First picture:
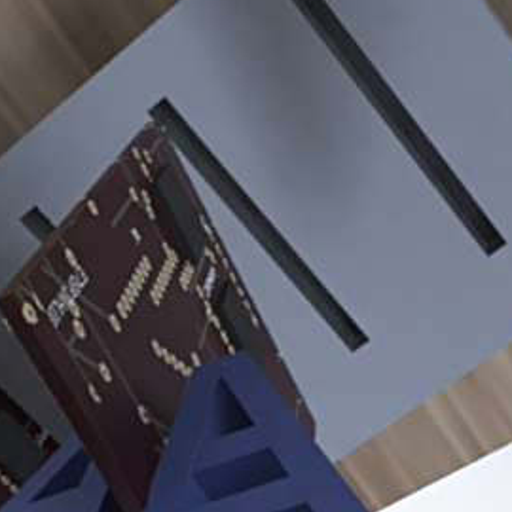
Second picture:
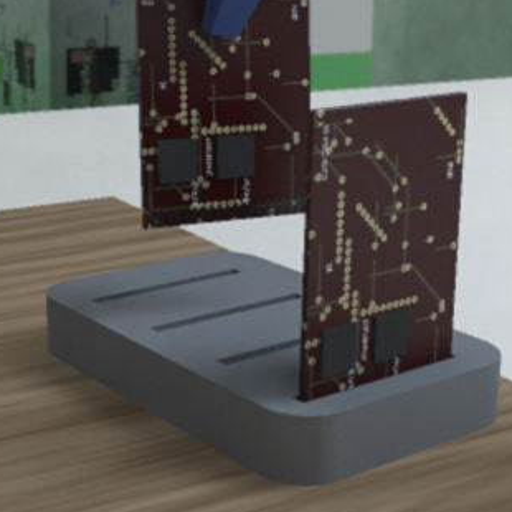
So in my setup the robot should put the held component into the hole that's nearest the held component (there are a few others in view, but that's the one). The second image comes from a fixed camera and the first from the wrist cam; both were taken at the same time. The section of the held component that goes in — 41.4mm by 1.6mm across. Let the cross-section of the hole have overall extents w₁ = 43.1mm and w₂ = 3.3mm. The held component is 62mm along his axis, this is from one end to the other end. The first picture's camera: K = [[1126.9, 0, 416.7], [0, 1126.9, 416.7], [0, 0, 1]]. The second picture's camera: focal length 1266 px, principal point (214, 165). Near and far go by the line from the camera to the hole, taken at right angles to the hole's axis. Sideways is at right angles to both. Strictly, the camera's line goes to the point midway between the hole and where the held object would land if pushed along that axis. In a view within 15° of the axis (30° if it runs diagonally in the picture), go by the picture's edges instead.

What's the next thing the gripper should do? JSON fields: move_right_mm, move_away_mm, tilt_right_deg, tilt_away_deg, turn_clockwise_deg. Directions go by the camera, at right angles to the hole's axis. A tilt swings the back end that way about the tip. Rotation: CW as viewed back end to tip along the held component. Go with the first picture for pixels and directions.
{"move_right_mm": 0.5, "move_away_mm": 0.5, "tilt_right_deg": -3, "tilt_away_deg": 4, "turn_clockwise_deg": -14}
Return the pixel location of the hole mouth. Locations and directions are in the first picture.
(263, 231)
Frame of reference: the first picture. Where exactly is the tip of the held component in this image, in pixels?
(236, 281)
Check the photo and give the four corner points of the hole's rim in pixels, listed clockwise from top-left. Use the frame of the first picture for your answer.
(146, 111), (164, 96), (370, 340), (352, 353)
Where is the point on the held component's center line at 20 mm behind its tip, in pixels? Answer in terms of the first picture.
(220, 341)
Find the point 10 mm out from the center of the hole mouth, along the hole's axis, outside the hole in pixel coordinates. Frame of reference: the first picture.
(253, 255)
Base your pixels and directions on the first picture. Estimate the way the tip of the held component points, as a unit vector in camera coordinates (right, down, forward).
[-0.06, -0.42, 0.91]
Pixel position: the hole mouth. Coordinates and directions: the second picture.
(230, 311)
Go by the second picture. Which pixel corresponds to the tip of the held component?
(229, 220)
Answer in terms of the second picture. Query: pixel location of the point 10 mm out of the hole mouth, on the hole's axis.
(230, 270)
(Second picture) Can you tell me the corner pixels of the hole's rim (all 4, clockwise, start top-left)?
(149, 327), (295, 293), (304, 296), (157, 331)
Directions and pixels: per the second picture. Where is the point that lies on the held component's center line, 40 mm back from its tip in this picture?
(225, 43)
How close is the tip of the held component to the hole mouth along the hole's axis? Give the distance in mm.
21.8 mm
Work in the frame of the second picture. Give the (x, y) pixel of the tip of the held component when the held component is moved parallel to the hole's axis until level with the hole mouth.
(227, 311)
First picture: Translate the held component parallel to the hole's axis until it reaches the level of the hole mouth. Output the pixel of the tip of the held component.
(261, 226)
